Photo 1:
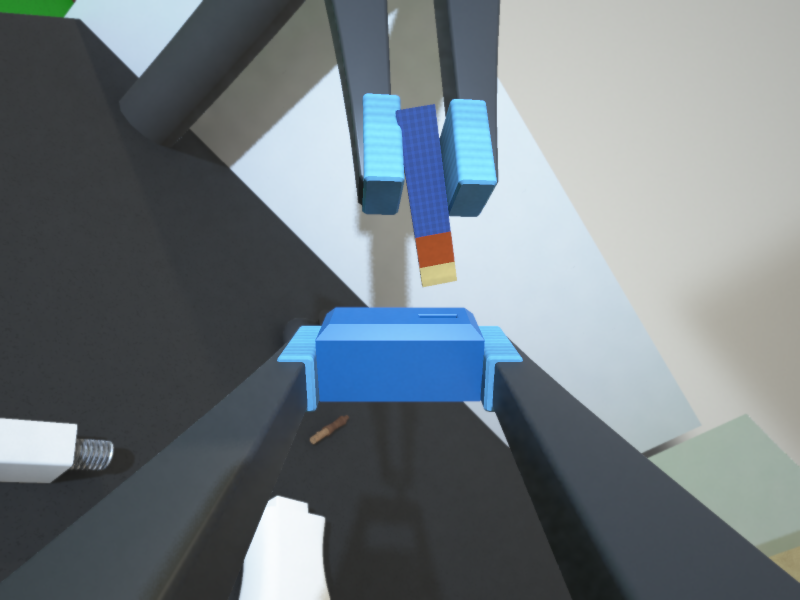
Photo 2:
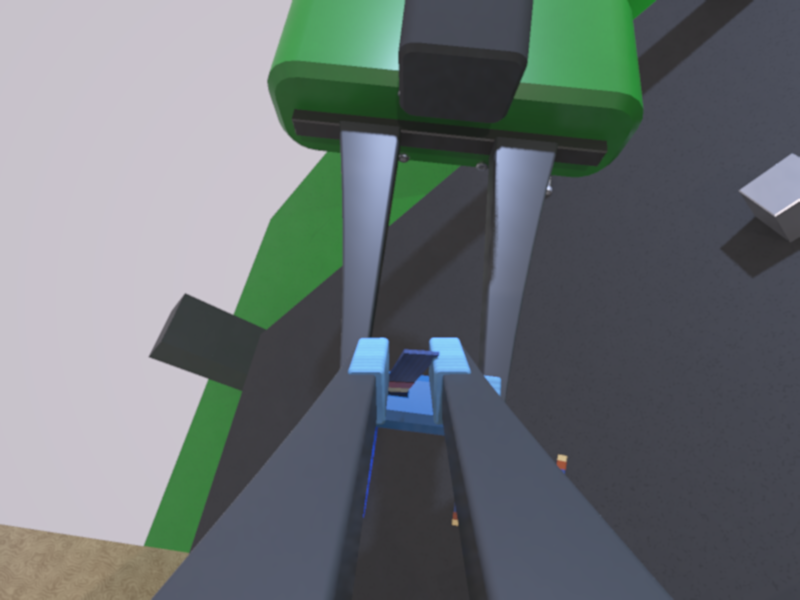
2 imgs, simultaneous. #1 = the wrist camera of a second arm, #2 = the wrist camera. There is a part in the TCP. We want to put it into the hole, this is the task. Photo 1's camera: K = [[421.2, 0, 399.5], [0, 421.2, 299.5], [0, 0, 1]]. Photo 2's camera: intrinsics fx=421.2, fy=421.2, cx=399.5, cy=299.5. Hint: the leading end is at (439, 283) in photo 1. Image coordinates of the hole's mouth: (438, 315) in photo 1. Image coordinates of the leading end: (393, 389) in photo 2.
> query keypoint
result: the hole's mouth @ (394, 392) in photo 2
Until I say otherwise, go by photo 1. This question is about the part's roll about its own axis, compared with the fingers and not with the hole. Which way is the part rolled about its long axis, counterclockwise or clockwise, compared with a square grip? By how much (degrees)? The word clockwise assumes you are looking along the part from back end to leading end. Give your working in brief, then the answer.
Across its leading end, its midline runs from (422, 286) to (456, 280)
Square in the fingers, that would run from (422, 286) to (456, 280)
So it's rolled about 0°
Answer: 0°

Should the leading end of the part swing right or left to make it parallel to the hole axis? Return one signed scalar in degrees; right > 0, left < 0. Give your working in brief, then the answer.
Leading end at (439, 283)
30 mm back along its center line: (417, 123)
If it were straight, that would be at (444, 120)
The difference has a component of 27.5 px left
At about 5.68 px/mm, that's 27.5 / 5.68 = 4.8 mm
Its back end leans asin(4.8 / 30) = 9° that way, so its leading end points right
Answer: -9

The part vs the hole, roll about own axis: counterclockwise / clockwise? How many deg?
Counterclockwise, 7°

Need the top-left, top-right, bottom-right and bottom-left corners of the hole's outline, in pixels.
(419, 314), (456, 314), (457, 317), (419, 317)

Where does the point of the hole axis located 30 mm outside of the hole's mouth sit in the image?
(443, 161)

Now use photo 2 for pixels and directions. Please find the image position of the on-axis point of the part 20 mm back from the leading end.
(409, 369)

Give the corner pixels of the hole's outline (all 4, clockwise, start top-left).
(381, 388), (408, 391), (407, 397), (380, 394)

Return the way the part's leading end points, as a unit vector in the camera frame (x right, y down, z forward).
[-0.18, 0.41, 0.89]

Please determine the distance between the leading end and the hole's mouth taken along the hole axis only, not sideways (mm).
6.8 mm

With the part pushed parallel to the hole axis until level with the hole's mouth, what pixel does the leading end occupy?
(393, 395)

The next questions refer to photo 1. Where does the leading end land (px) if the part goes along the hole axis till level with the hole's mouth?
(438, 314)

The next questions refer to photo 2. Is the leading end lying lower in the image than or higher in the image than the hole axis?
Lower
